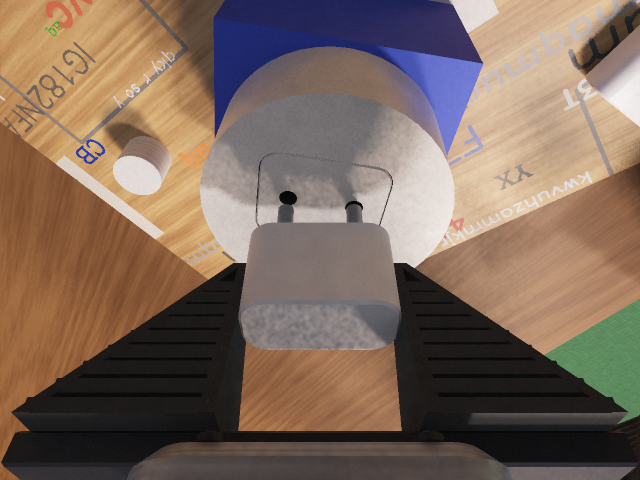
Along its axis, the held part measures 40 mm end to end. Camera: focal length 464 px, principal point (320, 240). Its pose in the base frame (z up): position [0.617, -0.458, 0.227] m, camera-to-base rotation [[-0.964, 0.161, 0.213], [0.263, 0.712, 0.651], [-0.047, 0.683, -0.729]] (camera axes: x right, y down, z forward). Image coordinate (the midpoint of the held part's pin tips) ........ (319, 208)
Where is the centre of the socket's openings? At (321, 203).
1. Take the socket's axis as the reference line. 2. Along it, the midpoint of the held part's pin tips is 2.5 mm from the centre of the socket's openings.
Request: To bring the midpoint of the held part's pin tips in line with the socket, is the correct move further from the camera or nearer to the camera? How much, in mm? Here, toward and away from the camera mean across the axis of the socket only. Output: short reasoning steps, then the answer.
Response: Tip at (319, 208), socket at (321, 203)
Gap along the axis ≈ 2.5 mm
Pushed straight in, it lands at (320, 203)
Its miss has a component of 0.5 px further from the camera
Scale that way ≈ 2.75 px/mm
Offset = 0.5 / 2.75 = 0.2 mm
Answer: 0.2 mm nearer

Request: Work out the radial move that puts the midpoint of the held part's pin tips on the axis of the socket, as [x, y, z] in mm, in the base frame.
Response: [-0.3, -0.1, 0.0]

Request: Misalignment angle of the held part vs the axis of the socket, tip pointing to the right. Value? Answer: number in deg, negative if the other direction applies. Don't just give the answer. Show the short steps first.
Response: Tip at (319, 208)
30 mm back along its center line: (319, 291)
If it were straight, that would be at (314, 290)
The difference has a component of 6.1 px to the right
At about 4.26 px/mm, that's 6.1 / 4.26 = 1.4 mm
Its tail end leans asin(1.4 / 30) = 3° that way, so its tip points to the left
Answer: -3

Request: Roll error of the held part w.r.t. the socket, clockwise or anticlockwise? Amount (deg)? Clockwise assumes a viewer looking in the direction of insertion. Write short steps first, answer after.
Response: Across its tip, its midline runs from (278, 208) to (361, 208)
Matched to the socket, that would run from (278, 204) to (360, 213)
So it's rolled about 8° anticlockwise
Answer: 8 deg anticlockwise

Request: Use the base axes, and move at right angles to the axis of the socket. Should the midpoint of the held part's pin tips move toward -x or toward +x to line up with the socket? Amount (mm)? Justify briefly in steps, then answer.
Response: Move to the right ≈ 0.2 mm, along [-0.95, 0.32, 0.00]
Move further from the camera ≈ -0.2 mm, along [0.32, 0.95, 0.00]
x: 0.2 × -0.95 + -0.2 × 0.32 = -0.3 mm
Answer: 0.3 mm -x

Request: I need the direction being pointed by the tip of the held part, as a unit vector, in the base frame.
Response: [0.04, -0.03, -1.00]
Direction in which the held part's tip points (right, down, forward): [0.00, -0.70, 0.72]
